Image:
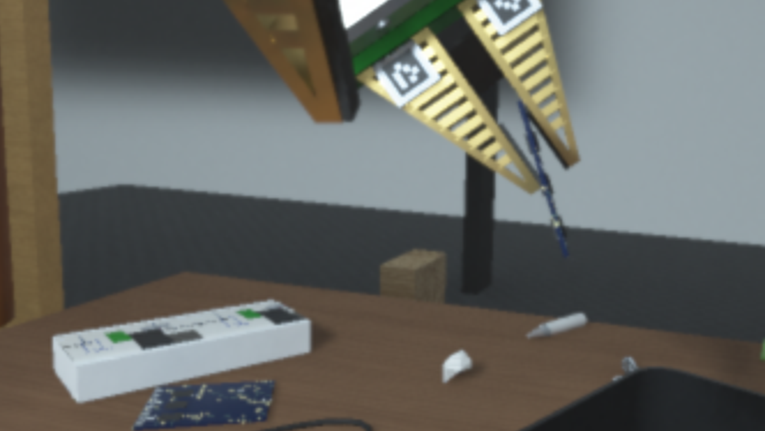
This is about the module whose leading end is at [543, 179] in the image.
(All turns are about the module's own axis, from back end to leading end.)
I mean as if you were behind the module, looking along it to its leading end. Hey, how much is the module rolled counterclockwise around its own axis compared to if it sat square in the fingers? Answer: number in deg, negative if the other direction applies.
18
